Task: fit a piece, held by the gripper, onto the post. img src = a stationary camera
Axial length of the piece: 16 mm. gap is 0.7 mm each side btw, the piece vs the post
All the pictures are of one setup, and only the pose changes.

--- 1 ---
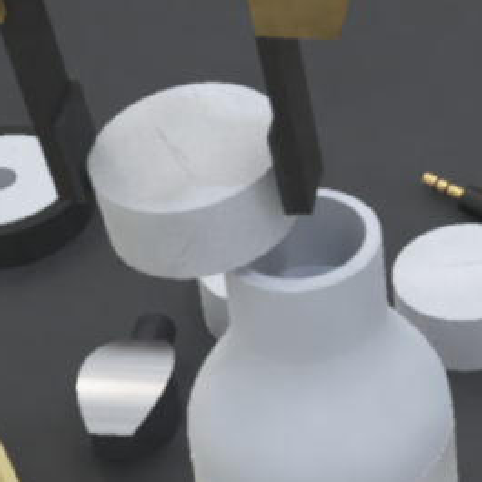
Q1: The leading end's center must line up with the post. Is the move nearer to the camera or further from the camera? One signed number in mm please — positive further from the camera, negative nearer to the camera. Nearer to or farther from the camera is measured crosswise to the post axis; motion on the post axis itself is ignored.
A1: -5.9
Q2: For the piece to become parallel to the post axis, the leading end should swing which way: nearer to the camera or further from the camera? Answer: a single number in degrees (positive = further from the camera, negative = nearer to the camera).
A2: -2
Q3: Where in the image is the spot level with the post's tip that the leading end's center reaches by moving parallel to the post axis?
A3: (208, 228)

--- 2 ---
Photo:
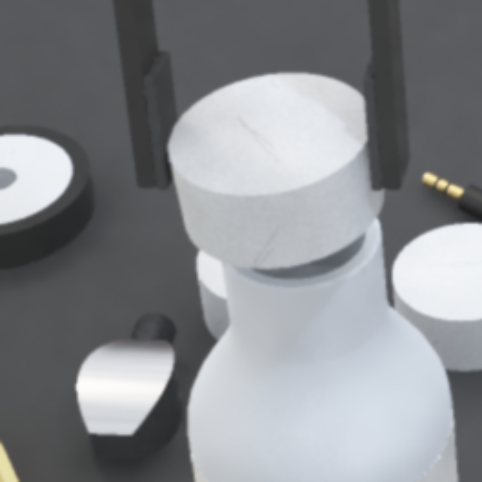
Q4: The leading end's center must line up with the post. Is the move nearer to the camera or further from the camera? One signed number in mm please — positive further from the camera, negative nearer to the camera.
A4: 6.6
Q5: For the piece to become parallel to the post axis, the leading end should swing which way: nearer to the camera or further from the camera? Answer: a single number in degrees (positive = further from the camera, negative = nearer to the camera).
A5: 1
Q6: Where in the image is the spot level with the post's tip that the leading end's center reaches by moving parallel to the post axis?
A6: (292, 260)

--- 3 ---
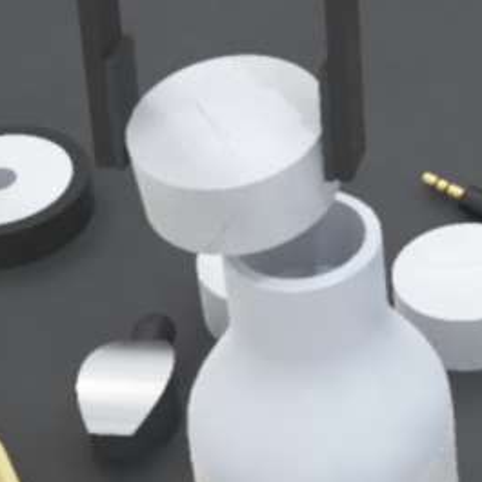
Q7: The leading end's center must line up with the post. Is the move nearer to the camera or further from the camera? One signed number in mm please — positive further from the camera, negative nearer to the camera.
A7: -2.3
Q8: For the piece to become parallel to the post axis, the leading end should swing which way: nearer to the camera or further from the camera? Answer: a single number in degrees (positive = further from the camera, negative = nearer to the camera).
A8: -4
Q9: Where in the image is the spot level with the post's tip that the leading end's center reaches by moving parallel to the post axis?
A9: (249, 235)

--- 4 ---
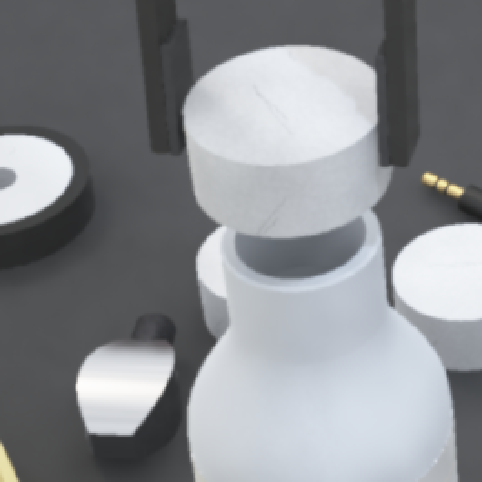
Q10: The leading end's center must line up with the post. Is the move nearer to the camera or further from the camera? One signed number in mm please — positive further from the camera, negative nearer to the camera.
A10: 0.0
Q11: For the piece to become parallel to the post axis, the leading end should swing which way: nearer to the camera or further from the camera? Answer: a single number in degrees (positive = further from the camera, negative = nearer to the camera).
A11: 0
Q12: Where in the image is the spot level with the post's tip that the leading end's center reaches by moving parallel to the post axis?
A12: (300, 236)

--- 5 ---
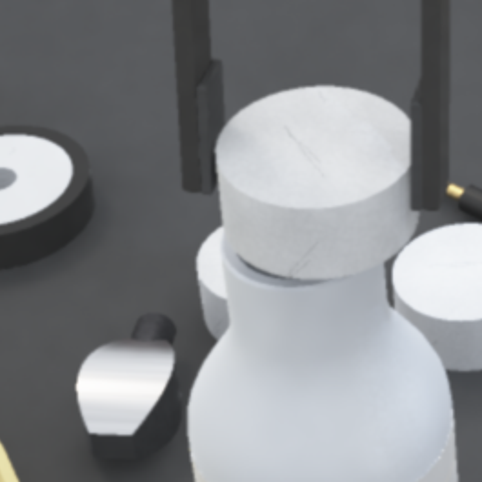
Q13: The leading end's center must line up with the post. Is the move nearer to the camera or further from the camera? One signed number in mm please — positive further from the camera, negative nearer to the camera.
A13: 2.6
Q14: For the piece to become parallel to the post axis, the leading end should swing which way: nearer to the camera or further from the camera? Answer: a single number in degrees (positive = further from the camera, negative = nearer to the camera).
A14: -1
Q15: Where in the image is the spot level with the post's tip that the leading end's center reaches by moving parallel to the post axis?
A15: (324, 242)

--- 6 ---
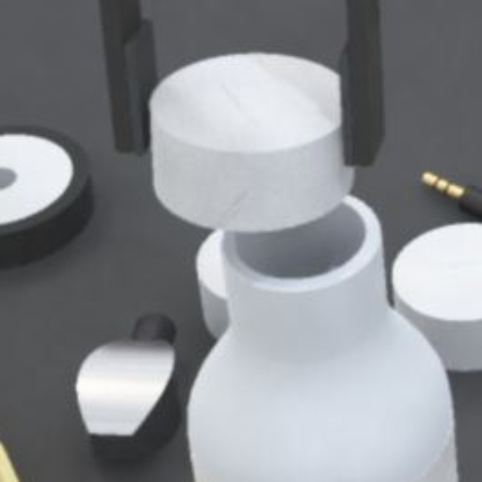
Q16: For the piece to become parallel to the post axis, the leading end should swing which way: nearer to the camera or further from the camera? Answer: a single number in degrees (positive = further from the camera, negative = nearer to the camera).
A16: 6
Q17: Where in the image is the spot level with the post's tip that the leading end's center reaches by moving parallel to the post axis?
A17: (262, 237)

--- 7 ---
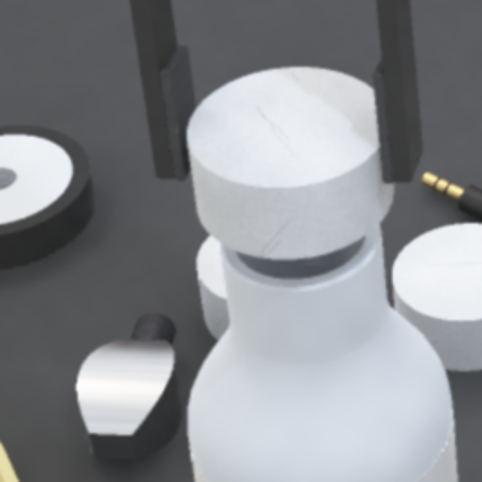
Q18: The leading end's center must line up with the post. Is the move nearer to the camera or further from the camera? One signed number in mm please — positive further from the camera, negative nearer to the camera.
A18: 0.1
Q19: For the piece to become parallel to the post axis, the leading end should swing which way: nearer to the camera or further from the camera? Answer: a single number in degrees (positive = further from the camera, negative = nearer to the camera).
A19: 0
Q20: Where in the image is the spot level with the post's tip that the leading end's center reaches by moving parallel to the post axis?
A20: (300, 236)

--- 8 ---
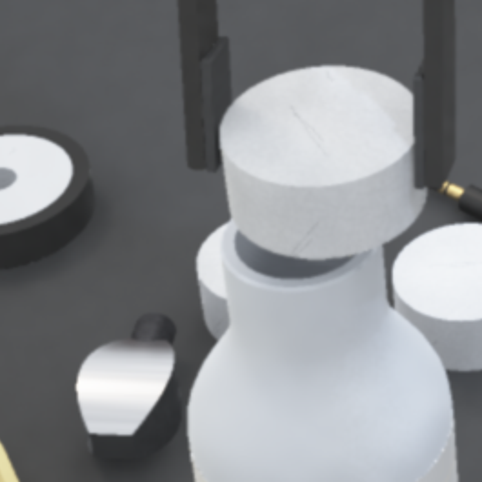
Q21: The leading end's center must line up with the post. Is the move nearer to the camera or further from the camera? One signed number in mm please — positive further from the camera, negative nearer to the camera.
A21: 2.6
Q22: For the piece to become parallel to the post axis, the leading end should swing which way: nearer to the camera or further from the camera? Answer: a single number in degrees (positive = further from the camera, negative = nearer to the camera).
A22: 0
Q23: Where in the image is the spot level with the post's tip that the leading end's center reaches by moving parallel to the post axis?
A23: (333, 241)
